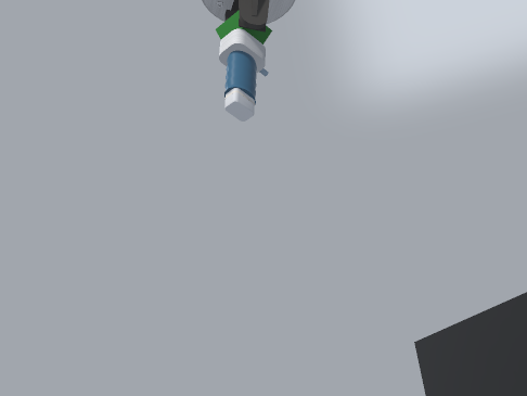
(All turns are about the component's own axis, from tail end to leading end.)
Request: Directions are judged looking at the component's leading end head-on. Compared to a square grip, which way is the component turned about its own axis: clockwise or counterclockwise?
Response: Clockwise

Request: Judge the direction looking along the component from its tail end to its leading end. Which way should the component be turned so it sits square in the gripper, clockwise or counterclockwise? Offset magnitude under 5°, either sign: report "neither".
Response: Clockwise

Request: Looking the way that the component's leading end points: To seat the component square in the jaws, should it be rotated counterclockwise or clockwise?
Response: Clockwise
